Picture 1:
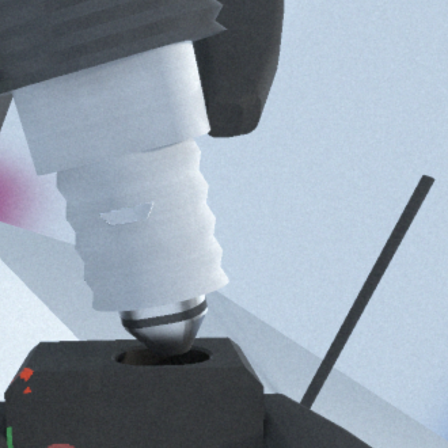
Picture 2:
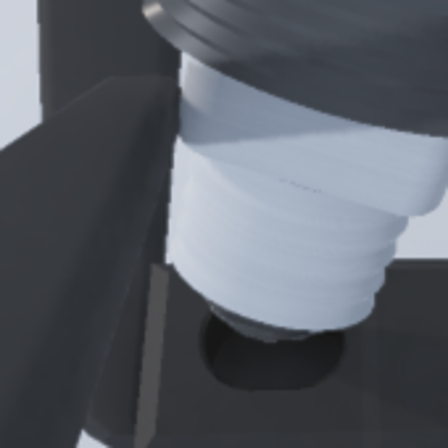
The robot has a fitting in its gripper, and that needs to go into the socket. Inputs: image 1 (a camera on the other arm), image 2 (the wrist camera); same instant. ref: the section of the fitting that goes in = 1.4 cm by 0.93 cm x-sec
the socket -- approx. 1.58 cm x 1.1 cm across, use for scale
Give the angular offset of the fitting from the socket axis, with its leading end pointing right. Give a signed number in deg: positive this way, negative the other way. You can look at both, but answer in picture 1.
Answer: 12.7
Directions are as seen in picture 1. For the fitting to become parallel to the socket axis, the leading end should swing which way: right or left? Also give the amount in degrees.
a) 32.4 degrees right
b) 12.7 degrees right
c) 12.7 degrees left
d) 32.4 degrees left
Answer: c
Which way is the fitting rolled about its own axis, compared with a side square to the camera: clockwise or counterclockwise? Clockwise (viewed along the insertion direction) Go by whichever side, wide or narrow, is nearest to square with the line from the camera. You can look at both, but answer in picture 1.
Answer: Clockwise
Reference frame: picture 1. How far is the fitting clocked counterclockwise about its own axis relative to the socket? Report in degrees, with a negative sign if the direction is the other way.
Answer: -12.8
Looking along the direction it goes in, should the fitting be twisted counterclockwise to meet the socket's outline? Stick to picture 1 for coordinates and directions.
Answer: Yes.
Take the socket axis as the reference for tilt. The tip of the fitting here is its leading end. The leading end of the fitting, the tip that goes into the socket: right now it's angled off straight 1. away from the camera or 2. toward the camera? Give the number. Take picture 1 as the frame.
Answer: 1
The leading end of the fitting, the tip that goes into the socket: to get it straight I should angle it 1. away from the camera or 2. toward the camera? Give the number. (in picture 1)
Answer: 2
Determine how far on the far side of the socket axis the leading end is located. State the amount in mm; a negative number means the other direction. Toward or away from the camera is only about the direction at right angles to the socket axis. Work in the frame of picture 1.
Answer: -1.0
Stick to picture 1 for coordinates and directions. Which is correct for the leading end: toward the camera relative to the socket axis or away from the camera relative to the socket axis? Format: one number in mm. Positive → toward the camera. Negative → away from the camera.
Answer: 1.0
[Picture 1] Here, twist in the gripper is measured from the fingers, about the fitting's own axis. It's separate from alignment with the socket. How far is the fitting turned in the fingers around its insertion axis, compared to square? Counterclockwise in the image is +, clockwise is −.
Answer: -12.0°
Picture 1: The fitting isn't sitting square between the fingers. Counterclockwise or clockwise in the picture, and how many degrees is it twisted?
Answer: Clockwise, 12.0°
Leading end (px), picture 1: (173, 350)
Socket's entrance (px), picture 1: (162, 354)
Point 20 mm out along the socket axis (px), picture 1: (160, 232)
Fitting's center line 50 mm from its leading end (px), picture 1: (89, 24)
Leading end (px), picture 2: (257, 322)
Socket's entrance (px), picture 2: (274, 335)
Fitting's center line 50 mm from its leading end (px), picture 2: (354, 13)
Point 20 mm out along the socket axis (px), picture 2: (262, 253)
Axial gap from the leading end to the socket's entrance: 1.0 mm
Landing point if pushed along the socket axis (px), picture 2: (258, 326)
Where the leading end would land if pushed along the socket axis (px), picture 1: (173, 356)
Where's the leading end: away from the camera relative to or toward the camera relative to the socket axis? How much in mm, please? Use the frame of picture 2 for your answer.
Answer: Away, 1.4 mm
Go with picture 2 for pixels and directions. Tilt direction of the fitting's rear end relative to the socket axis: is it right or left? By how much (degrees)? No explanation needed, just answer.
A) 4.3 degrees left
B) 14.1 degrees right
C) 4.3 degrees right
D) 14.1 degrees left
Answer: B
